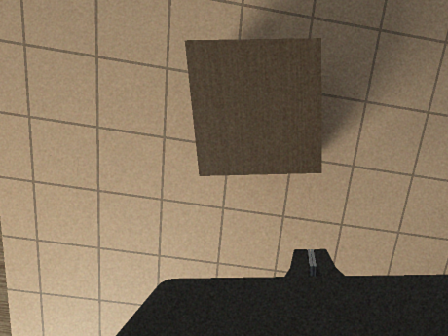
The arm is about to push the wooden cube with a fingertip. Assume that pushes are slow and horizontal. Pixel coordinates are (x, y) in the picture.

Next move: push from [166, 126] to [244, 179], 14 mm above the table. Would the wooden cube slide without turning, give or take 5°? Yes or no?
No
